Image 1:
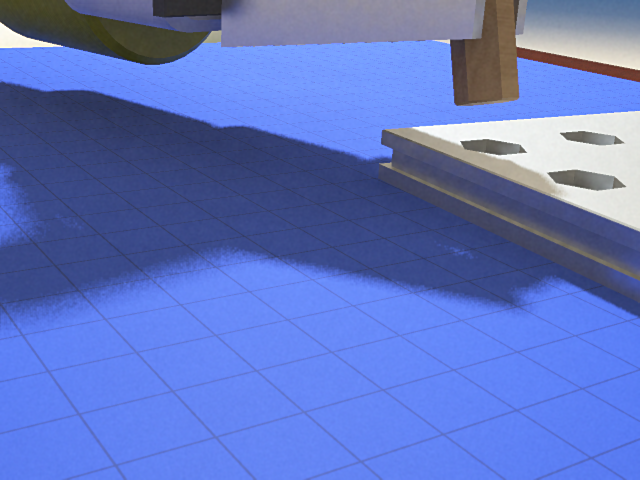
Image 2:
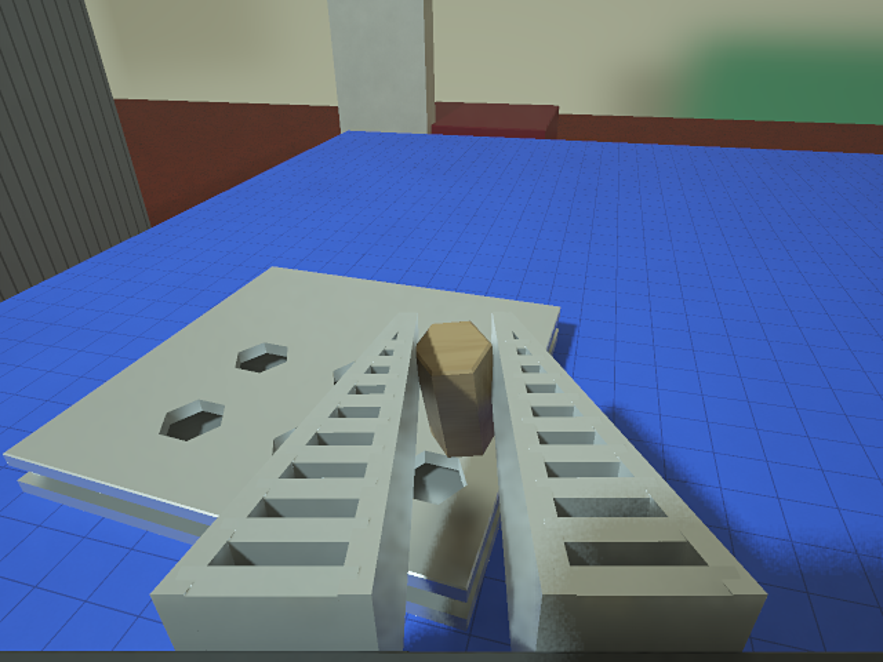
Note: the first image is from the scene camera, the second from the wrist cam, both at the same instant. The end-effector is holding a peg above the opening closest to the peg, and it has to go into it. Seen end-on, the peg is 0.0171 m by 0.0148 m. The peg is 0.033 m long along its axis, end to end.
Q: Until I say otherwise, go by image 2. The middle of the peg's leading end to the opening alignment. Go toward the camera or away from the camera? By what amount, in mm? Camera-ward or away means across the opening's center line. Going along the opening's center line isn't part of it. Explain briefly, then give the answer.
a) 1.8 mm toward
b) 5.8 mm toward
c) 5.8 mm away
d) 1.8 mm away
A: Image 2: leading end at (464, 432), opening at (430, 476)
Image 1: leading end at (486, 103), opening at (492, 146)
Let g be the gap along the axis, d the offset away from image 2's camera, and s the offset to the right in image 2
s ≈ 8.9 mm
In image 2 it looks 10.4 mm out along the axis: 0.7 g + 0.71 d - 0.03 s = 10.4
In image 1 it looks 11.3 mm out along the axis: 0.98 g - 0.11 d - 0.19 s = 11.3
Solving: g = 13.5 mm, d = 1.8 mm
Final answer: a
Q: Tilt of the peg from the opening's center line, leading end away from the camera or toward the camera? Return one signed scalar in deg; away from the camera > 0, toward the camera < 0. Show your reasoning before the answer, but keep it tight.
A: Leading end at (464, 432)
30 mm back along its center line: (452, 355)
If it were straight, that would be at (465, 330)
The difference has a component of 19.3 px toward the camera
At about 2.41 px/mm, that's 19.3 / 2.41 = 8.0 mm
Its back end leans asin(8.0 / 30) = 15° that way, so its leading end points away from the camera
Final answer: +15
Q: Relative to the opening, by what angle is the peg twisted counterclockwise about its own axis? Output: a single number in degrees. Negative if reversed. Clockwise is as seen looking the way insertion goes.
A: +18
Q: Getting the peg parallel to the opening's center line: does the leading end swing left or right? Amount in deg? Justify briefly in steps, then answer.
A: Leading end at (464, 432)
30 mm back along its center line: (452, 355)
If it were straight, that would be at (465, 330)
The difference has a component of 13.4 px left
At about 4.52 px/mm, that's 13.4 / 4.52 = 3.0 mm
Its back end leans asin(3.0 / 30) = 6° that way, so its leading end points right
Final answer: 6° left
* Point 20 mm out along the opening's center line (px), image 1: (501, 75)
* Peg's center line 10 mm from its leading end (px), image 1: (484, 65)
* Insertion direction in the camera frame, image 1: [-0.05, 0.94, 0.33]
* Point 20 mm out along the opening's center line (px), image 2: (428, 417)
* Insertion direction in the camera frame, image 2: [0.01, 0.86, 0.51]
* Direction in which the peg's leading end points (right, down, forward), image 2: [0.11, 0.69, 0.72]
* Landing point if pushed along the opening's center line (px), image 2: (464, 471)
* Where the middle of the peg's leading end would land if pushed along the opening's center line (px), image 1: (481, 152)
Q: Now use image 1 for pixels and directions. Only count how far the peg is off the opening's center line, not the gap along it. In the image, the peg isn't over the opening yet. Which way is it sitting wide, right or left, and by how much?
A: Left, 3.0 mm
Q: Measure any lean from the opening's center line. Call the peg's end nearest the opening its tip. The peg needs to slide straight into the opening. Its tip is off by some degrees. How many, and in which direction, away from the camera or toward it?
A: 13 degrees, toward the camera.
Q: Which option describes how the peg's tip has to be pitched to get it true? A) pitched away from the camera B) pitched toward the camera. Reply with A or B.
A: A
